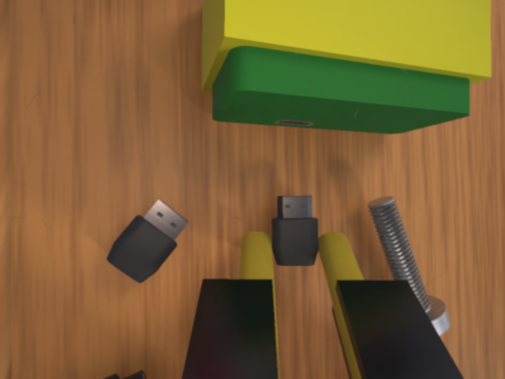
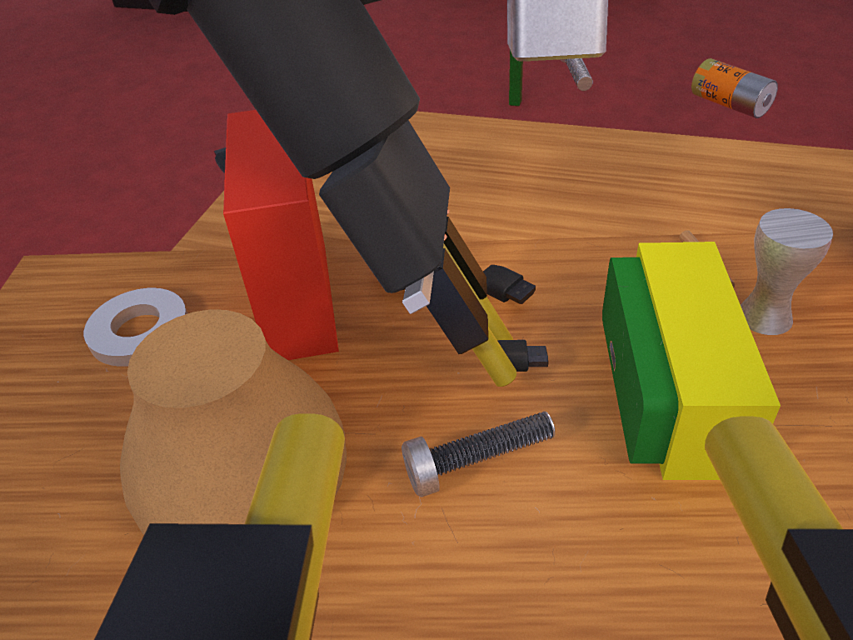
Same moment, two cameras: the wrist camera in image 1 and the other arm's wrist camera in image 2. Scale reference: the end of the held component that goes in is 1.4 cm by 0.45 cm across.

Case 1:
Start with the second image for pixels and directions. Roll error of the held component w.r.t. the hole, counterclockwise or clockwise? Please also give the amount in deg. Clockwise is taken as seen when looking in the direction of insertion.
counterclockwise, 18 degrees
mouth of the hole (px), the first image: (295, 122)
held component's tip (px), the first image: (294, 195)
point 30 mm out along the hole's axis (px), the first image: (295, 196)
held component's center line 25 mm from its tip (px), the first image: (295, 257)
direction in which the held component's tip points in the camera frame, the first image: [-0.01, -1.00, 0.01]
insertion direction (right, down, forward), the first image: [0.00, -1.00, 0.02]
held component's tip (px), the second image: (546, 355)
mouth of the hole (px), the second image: (612, 354)
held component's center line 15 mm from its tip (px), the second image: (513, 355)
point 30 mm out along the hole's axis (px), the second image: (546, 354)
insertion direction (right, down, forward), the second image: [1.00, -0.01, -0.07]
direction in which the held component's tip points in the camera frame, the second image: [1.00, -0.02, -0.06]
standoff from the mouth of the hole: 29.6 mm
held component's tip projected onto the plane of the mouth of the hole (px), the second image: (612, 354)
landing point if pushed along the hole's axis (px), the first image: (294, 122)
